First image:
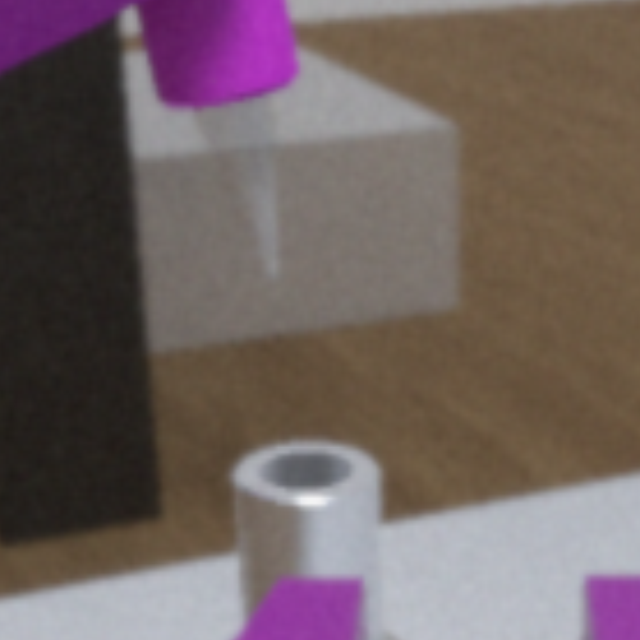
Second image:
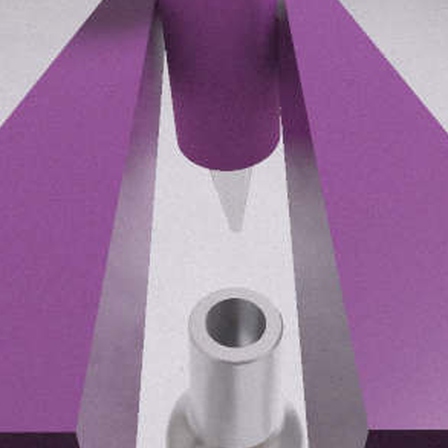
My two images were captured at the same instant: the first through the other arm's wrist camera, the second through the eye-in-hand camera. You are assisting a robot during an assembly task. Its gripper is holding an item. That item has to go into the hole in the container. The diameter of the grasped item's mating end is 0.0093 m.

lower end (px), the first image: [271, 276]
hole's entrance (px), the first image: [306, 470]
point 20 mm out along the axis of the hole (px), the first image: [299, 311]
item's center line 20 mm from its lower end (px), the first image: [232, 100]
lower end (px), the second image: [235, 228]
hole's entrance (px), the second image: [235, 322]
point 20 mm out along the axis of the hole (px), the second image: [236, 236]
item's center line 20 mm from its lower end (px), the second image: [229, 141]
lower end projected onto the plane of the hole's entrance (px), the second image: [235, 336]
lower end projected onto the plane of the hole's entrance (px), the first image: [280, 470]
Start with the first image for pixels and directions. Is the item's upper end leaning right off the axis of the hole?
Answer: no
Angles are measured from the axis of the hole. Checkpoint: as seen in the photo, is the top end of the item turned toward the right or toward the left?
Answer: left
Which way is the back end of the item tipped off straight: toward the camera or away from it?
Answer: The back end is tipped away from the camera.
